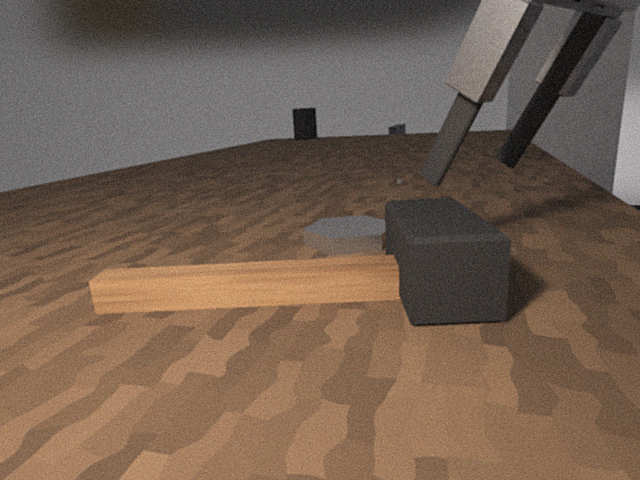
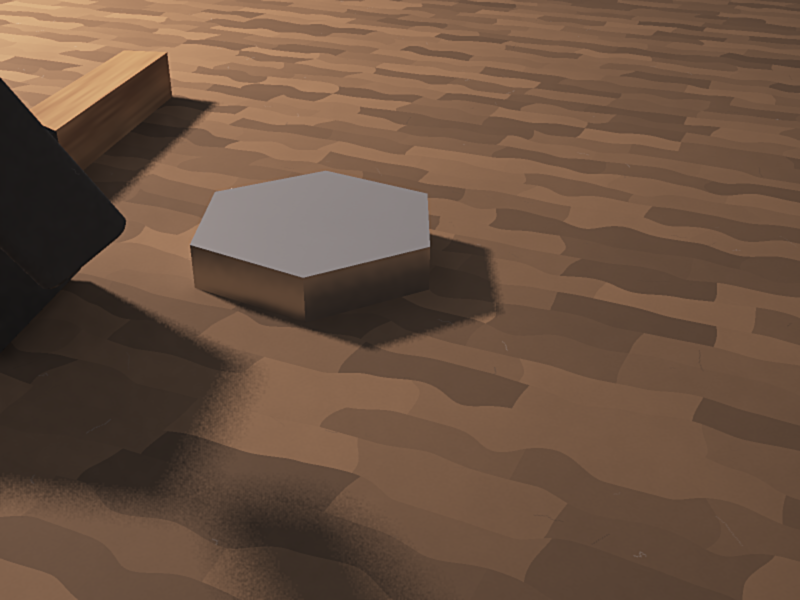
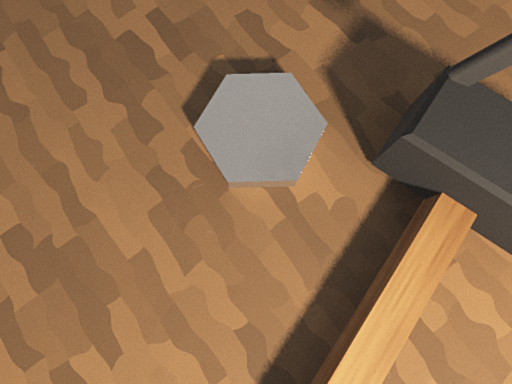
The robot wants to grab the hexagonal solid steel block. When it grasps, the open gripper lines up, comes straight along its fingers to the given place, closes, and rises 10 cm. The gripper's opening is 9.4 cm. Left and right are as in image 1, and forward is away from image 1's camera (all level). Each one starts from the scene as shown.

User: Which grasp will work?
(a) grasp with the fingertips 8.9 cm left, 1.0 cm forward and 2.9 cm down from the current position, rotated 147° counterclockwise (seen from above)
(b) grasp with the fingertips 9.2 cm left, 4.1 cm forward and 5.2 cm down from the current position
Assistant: (b)

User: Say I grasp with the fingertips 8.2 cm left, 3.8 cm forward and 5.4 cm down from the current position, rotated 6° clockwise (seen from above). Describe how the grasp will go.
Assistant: It's held firmly, and lifts cleanly.

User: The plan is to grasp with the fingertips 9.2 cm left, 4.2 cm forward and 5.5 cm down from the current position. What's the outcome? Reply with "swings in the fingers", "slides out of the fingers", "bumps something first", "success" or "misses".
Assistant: success
